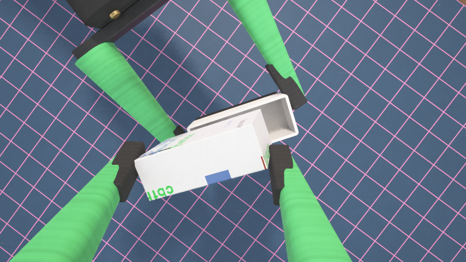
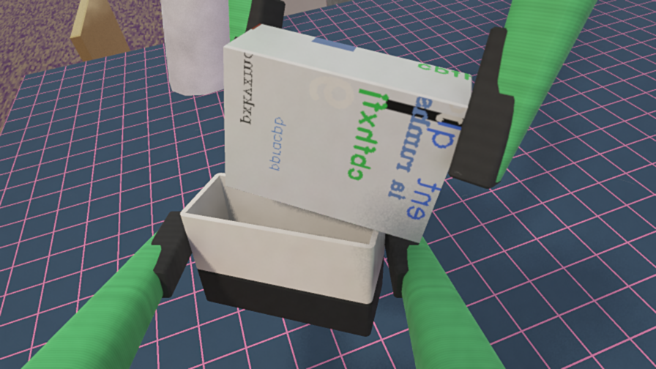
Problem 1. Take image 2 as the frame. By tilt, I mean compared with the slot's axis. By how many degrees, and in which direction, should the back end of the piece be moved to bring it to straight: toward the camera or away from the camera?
4°, away from the camera
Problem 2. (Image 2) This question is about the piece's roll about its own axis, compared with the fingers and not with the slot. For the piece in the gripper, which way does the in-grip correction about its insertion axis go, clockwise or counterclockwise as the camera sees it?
clockwise
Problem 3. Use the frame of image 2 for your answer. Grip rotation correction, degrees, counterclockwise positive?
-21°
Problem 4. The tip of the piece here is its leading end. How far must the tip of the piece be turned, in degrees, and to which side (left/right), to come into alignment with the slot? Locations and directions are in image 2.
10 degrees, right
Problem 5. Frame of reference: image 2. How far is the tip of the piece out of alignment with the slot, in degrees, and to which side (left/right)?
10 degrees, left
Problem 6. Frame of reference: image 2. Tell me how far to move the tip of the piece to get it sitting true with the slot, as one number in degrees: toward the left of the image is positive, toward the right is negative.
-10°
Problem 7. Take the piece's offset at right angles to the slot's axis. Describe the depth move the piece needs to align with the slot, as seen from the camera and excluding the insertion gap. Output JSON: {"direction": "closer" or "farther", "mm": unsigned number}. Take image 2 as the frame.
{"direction": "farther", "mm": 5}
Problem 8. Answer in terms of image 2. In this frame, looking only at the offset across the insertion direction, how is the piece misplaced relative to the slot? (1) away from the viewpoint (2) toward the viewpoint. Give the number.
2
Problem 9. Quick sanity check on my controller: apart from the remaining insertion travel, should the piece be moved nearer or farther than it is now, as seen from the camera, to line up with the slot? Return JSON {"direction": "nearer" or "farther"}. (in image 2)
{"direction": "farther"}
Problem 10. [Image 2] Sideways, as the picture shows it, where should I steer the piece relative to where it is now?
Further left
